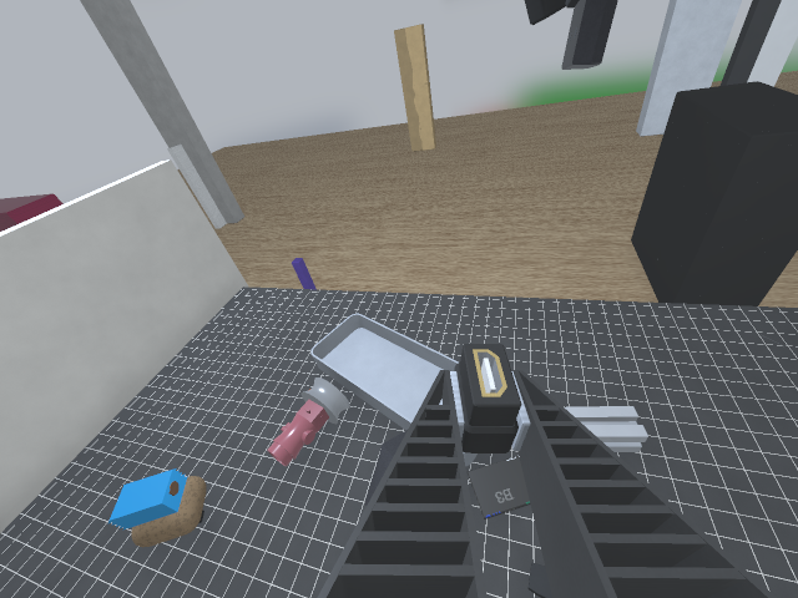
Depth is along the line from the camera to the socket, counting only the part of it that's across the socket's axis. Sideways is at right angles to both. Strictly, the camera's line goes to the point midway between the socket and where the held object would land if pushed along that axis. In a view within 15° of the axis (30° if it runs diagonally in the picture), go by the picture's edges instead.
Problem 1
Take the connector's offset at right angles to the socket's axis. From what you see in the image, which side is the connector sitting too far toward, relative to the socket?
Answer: The right
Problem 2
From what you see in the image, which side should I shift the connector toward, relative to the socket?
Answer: The left
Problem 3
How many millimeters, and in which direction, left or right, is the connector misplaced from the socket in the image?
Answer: 2.0 mm, right
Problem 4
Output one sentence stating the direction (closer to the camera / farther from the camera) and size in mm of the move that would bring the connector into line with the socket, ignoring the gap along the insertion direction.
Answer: Move it 9.9 mm closer to the camera.
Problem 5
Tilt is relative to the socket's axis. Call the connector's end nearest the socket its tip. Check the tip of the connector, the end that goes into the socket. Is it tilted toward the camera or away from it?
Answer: Toward the camera
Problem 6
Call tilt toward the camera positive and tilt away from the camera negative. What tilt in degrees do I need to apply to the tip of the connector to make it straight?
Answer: -6°
